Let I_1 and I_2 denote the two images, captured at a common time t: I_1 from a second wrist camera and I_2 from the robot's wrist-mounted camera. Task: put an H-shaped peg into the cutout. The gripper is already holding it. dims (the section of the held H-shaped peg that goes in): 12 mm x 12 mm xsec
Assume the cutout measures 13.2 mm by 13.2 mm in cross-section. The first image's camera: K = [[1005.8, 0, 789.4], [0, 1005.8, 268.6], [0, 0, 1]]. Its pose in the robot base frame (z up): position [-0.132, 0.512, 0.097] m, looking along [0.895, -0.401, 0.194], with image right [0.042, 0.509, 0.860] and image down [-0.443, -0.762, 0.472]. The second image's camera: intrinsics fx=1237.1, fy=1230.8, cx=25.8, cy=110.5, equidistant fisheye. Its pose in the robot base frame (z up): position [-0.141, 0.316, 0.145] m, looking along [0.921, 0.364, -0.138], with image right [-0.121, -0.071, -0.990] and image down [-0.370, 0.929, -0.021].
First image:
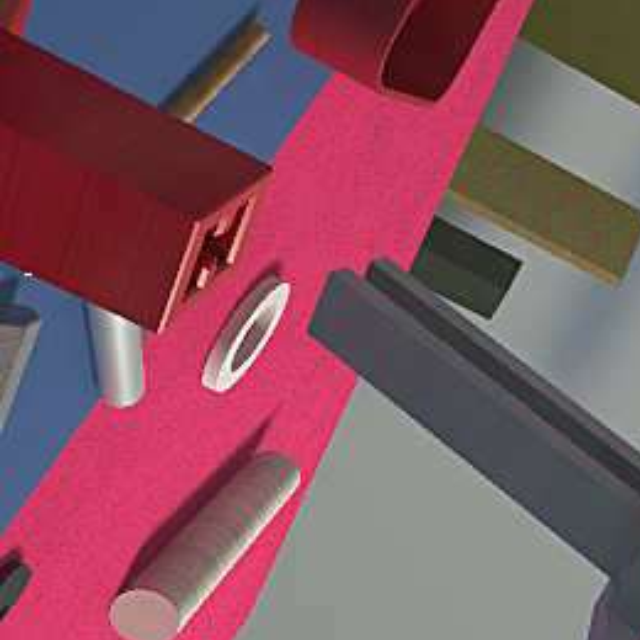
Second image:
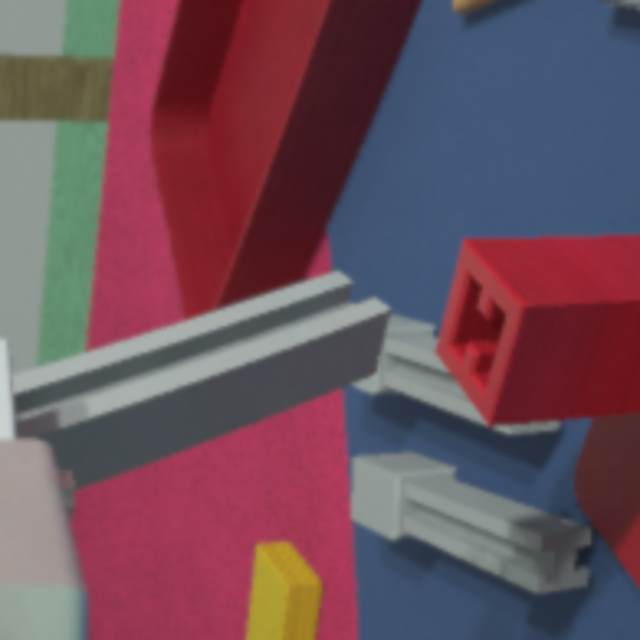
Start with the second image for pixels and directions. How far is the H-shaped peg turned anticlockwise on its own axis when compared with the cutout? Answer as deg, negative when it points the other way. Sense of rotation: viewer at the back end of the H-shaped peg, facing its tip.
-3

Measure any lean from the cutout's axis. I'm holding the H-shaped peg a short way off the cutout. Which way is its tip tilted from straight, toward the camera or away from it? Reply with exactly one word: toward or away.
away

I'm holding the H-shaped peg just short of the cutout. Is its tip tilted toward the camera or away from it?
Away from the camera.

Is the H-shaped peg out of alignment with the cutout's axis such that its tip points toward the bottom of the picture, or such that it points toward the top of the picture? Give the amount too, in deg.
15° up

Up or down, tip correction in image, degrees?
Down 15°

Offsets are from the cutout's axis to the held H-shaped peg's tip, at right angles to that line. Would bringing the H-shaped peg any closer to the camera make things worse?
No

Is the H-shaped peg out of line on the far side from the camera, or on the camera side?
On the far side from the camera, 3.5 mm.
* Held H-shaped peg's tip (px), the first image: (346, 293)
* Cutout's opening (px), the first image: (219, 248)
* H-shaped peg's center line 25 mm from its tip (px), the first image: (462, 384)
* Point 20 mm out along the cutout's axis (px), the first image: (343, 309)
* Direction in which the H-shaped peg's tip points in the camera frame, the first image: [-0.80, -0.56, 0.19]
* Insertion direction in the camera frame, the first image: [-0.86, -0.47, -0.19]
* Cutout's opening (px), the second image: (475, 331)
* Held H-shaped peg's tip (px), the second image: (357, 322)
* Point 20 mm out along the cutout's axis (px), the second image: (358, 337)
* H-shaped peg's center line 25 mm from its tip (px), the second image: (228, 369)
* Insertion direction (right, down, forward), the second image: [0.99, 0.02, 0.14]
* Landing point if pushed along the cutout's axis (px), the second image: (464, 318)
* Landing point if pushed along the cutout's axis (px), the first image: (234, 237)
